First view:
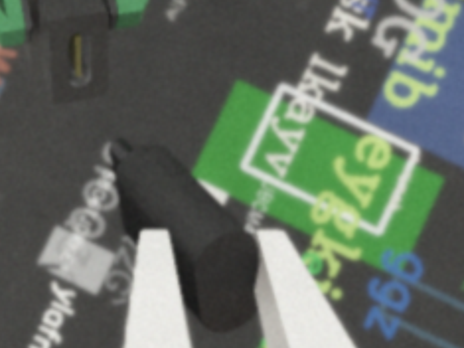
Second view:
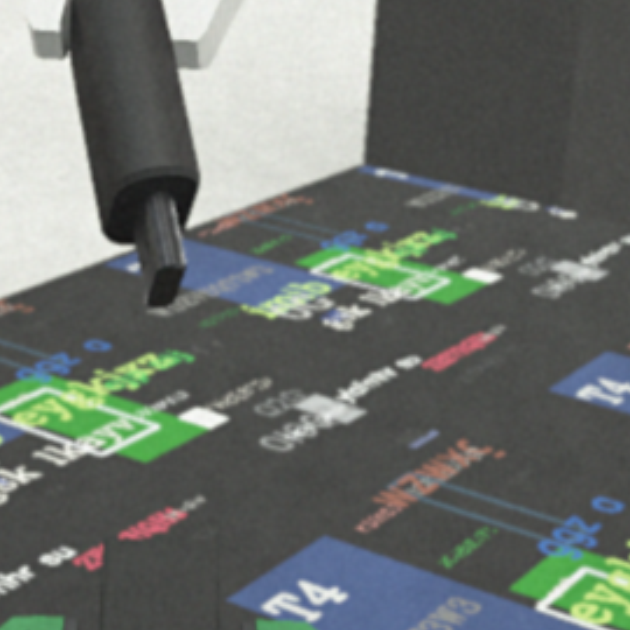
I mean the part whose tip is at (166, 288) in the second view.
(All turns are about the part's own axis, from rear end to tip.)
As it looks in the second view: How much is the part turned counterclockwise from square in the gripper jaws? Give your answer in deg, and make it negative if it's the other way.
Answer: -14
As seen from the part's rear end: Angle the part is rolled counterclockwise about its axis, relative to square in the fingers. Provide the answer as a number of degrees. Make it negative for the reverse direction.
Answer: 14
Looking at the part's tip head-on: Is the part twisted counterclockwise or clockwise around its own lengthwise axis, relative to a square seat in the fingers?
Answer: Clockwise
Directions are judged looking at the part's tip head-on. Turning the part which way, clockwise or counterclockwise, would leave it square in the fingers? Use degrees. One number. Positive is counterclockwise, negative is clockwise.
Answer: 14
